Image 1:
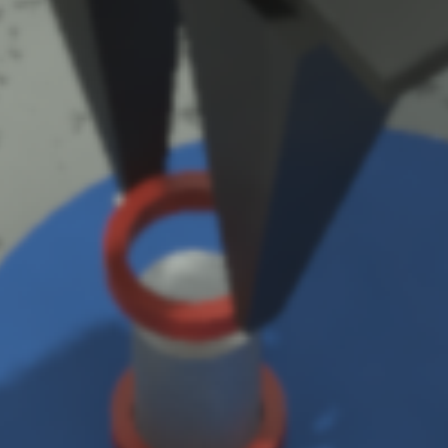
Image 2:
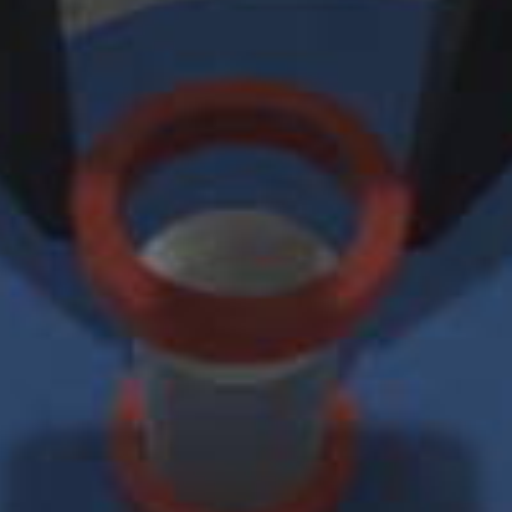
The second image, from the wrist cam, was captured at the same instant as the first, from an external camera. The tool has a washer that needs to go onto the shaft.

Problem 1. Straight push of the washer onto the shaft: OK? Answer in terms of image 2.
Yes. It's lined up and straight, so guide it straight on.
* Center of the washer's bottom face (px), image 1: (195, 267)
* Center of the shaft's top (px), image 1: (195, 304)
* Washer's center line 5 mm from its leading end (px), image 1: (195, 248)
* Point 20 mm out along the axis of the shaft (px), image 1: (194, 226)
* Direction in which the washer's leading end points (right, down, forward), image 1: [-0.02, 0.55, 0.83]
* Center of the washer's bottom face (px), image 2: (239, 234)
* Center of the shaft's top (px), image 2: (237, 293)
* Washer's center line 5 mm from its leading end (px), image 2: (240, 201)
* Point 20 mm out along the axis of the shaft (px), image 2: (241, 163)
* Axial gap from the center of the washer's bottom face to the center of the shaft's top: 9.5 mm
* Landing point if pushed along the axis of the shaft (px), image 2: (237, 291)
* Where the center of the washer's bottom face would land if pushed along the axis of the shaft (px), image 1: (196, 304)
